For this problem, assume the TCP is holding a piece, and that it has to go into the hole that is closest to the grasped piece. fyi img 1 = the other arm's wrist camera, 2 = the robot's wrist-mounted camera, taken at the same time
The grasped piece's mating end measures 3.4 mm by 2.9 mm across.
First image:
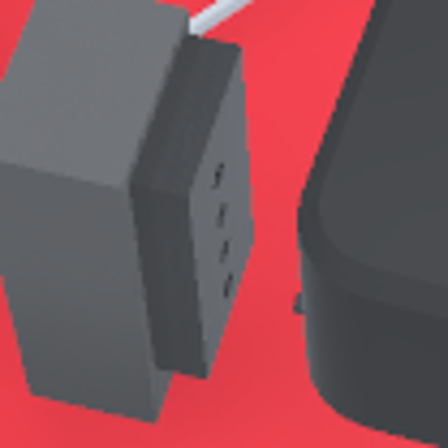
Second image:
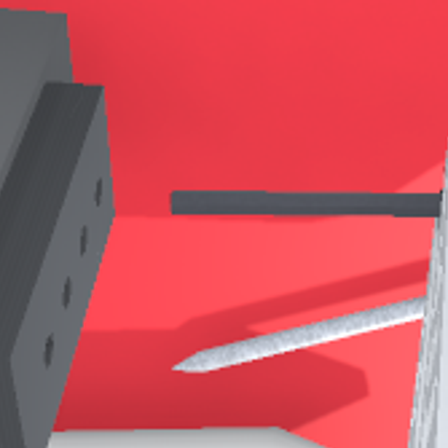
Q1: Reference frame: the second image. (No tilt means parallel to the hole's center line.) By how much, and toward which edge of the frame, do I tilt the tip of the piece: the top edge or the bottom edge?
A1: 3° toward the top edge
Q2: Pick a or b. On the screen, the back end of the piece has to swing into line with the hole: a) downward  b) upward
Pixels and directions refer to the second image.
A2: a
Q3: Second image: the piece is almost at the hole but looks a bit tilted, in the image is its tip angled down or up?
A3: its tip is angled down.
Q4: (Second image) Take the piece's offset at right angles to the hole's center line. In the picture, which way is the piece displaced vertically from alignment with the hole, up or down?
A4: Down
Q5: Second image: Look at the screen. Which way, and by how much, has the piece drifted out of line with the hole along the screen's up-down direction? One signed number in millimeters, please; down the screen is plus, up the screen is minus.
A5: +0.7 mm
